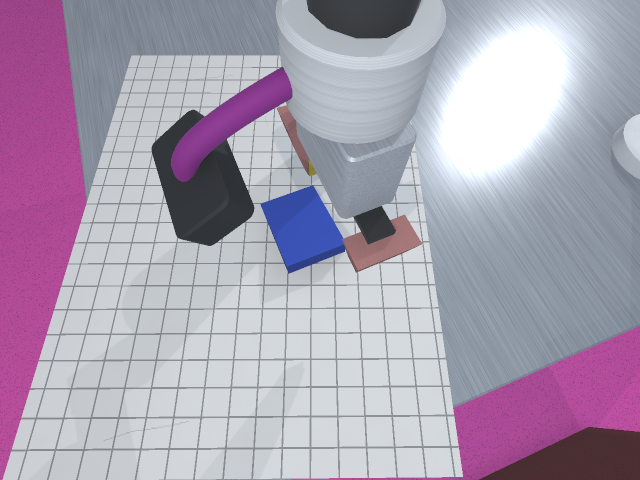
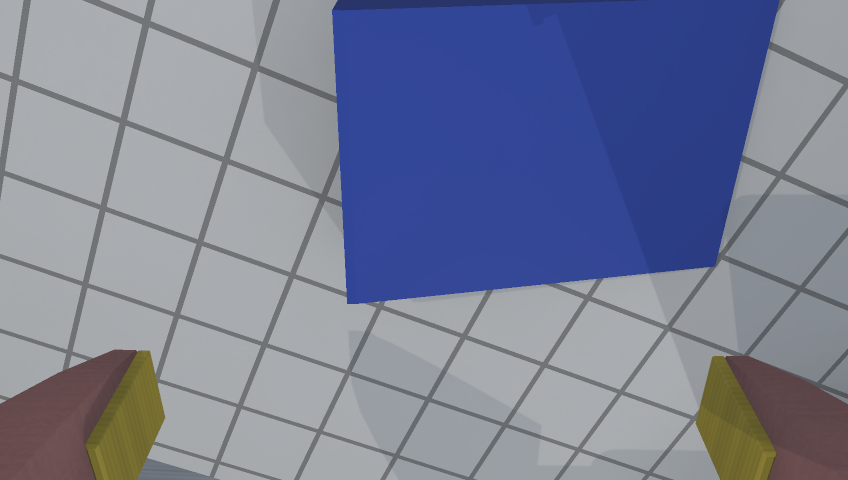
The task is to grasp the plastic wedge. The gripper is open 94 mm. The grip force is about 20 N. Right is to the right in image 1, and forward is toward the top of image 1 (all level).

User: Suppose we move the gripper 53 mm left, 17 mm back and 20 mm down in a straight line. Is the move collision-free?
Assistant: Yes
